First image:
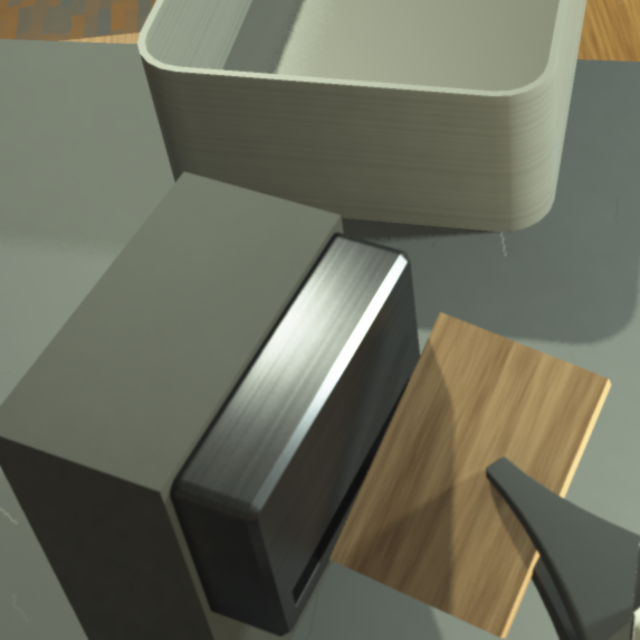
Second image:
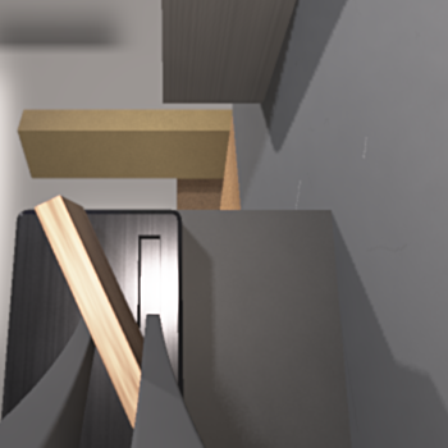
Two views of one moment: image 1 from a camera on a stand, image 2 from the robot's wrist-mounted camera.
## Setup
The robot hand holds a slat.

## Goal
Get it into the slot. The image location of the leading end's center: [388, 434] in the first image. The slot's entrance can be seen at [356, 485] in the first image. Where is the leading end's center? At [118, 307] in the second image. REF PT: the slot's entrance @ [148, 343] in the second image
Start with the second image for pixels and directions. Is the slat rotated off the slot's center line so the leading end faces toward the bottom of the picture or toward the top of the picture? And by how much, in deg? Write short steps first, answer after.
Leading end at [118, 307]
30 mm back along its center line: [113, 325]
If it were straight, that would be at [106, 316]
The difference has a component of 9.1 px toward the bottom of the picture
At about 4.31 px/mm, that's 9.1 / 4.31 = 2.1 mm
Its back end leans asin(2.1 / 30) = 4° that way, so its leading end points toward the top of the picture
Answer: 4 deg up

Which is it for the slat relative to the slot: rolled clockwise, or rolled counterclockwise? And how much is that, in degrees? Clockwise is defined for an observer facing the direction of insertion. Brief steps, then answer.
Across its leading end, its midline runs from [109, 312] to [127, 302]
Matched to the slot, that would run from [108, 307] to [128, 307]
So it's rolled about 26° counterclockwise
Answer: 26 deg counterclockwise

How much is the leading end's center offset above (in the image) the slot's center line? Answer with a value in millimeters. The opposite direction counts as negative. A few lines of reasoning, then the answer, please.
Leading end at [118, 307], slot at [148, 343]
Gap along the axis ≈ 4.6 mm
Pushed straight in, it lands at [119, 306]
Its miss has a component of 37.2 px toward the top of the picture
Scale that way ≈ 3.41 px/mm
Offset = 37.2 / 3.41 = 10.9 mm
Answer: +10.9

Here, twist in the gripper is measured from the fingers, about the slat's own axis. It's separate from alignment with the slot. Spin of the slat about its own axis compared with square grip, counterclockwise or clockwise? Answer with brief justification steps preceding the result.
Across its leading end, its midline runs from [109, 312] to [127, 302]
Square in the fingers, that would run from [108, 307] to [128, 307]
So it's rolled about 26° counterclockwise
Answer: counterclockwise

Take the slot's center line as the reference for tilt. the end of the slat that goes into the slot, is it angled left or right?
left

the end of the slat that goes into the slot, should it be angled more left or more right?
right
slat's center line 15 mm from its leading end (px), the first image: [442, 458]
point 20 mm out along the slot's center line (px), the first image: [430, 510]
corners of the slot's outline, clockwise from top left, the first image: [409, 376], [411, 392], [296, 606], [292, 591]
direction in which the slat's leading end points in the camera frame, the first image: [-0.90, -0.34, 0.26]
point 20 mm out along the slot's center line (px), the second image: [145, 354]
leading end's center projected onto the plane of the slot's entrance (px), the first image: [371, 429]

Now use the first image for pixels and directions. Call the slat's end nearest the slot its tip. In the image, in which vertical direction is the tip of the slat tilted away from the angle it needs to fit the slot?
Up

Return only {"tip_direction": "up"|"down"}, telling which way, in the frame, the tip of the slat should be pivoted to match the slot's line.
{"tip_direction": "down"}
